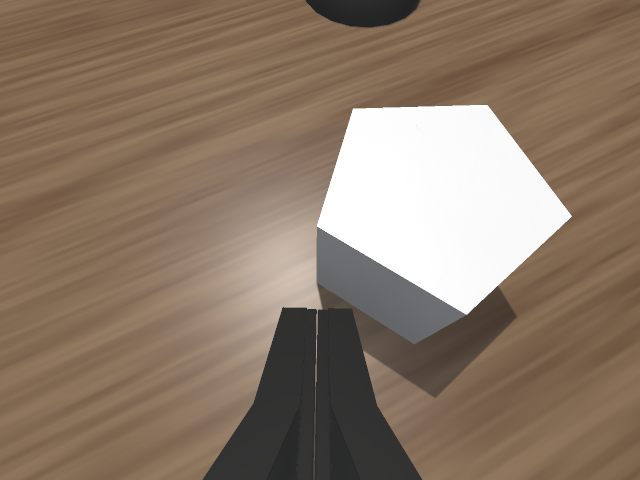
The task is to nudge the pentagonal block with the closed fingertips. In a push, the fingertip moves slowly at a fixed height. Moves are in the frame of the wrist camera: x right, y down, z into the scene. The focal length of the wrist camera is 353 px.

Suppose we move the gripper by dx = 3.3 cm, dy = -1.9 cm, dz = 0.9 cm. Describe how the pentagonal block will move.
It slides, and turns counterclockwise by about 30° (seen from above).
